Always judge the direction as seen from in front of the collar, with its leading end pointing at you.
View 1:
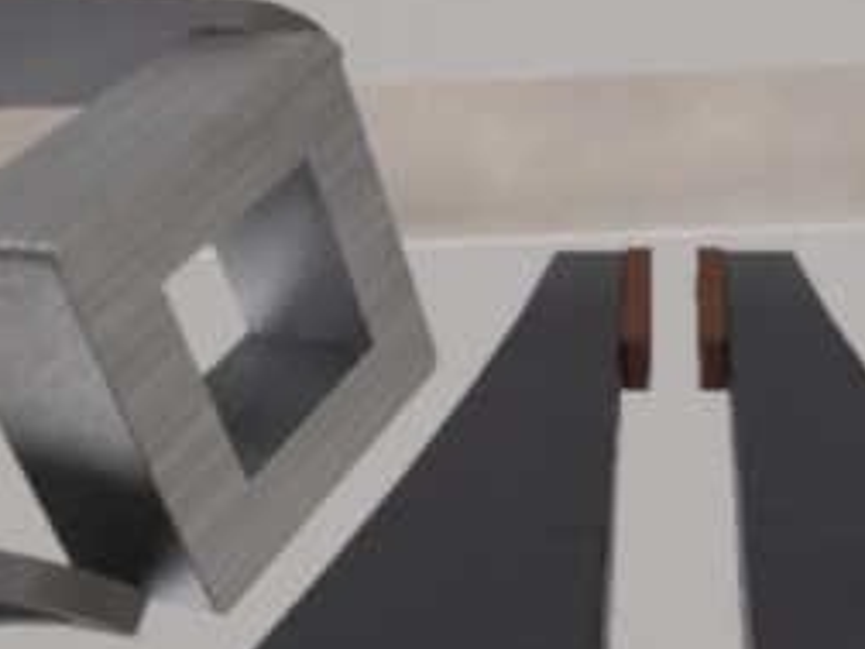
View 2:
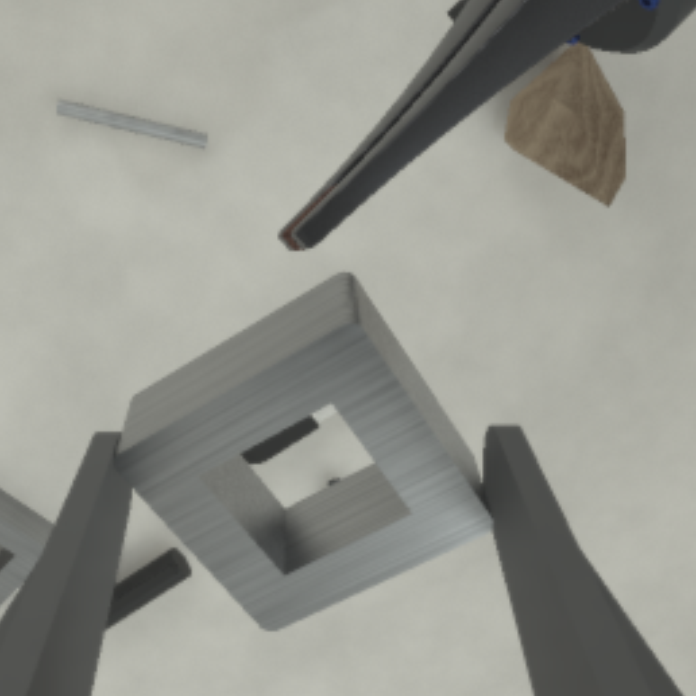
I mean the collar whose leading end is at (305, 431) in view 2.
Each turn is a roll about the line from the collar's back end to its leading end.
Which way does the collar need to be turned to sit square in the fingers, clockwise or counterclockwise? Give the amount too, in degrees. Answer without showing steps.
32° counterclockwise

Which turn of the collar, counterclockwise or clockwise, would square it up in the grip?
Counterclockwise

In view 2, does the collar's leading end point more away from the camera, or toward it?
Away
